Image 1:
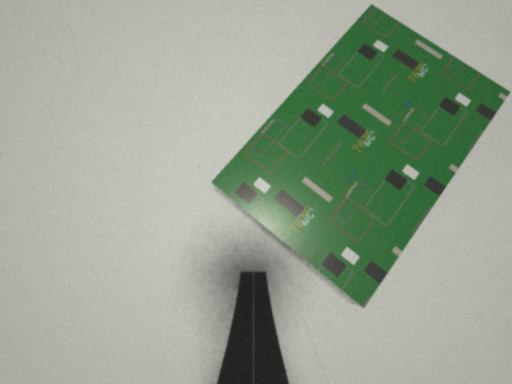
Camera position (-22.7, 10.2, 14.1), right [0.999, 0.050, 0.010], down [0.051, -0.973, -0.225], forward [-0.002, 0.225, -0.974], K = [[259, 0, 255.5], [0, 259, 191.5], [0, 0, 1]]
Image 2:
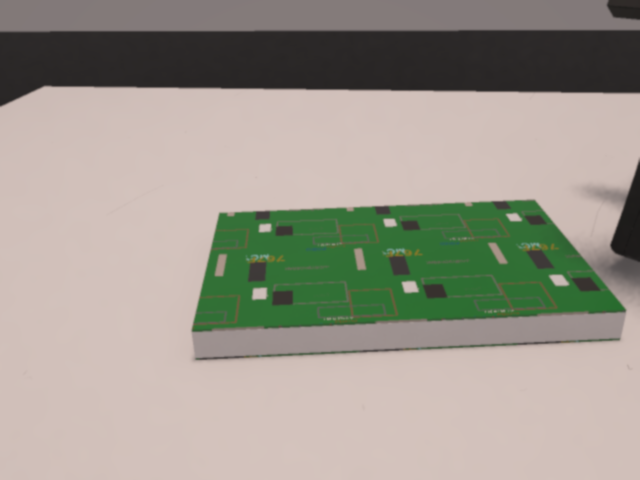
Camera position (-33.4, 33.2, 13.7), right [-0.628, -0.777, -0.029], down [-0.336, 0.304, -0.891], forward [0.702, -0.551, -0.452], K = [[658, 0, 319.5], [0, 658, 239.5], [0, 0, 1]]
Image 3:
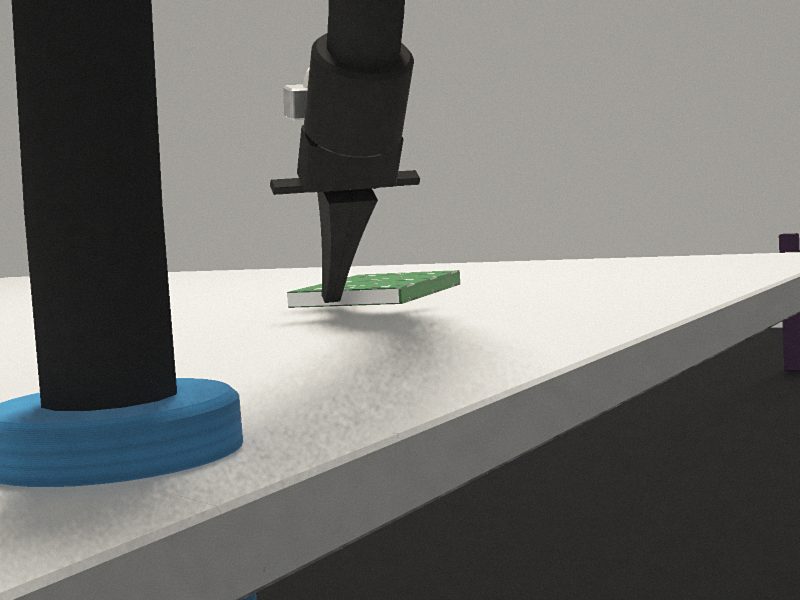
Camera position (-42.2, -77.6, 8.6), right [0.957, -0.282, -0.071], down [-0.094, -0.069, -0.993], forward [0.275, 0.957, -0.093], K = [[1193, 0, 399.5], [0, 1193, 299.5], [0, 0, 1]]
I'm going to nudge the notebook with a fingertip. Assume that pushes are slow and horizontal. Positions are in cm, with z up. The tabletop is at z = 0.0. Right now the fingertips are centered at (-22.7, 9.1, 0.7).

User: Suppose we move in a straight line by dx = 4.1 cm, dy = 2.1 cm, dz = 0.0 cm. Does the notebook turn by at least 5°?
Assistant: Yes.
